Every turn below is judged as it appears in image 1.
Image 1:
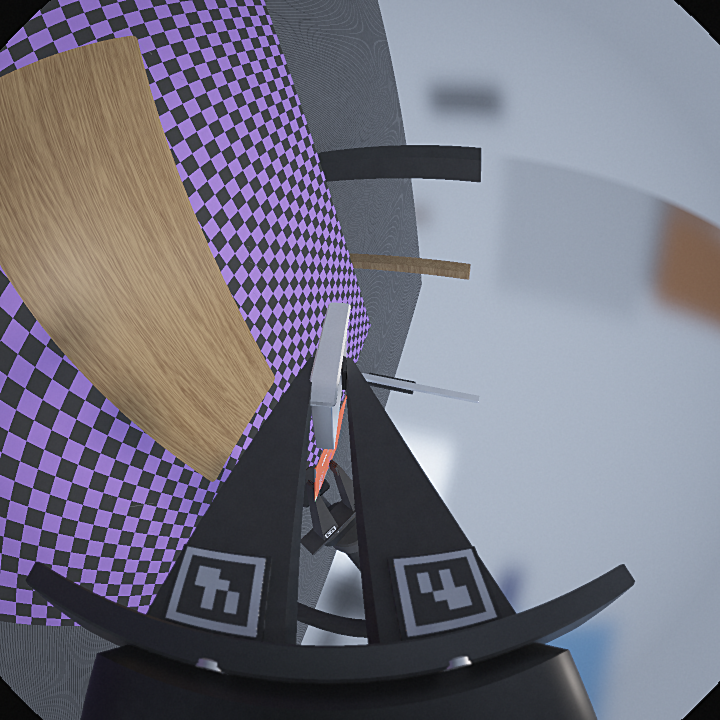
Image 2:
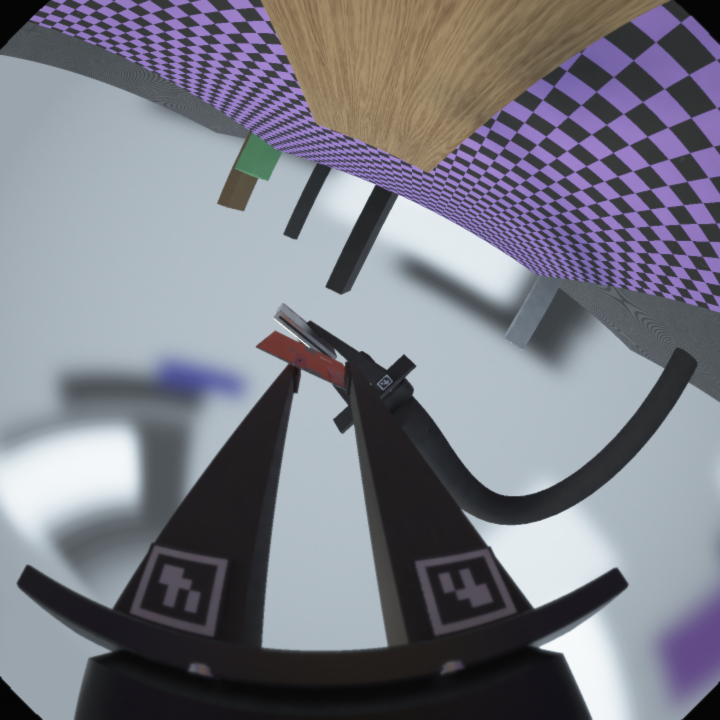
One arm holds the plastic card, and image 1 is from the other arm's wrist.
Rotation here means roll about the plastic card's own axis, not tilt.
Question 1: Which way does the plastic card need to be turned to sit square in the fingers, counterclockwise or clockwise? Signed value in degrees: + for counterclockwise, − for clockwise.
-24
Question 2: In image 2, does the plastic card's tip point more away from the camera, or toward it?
away
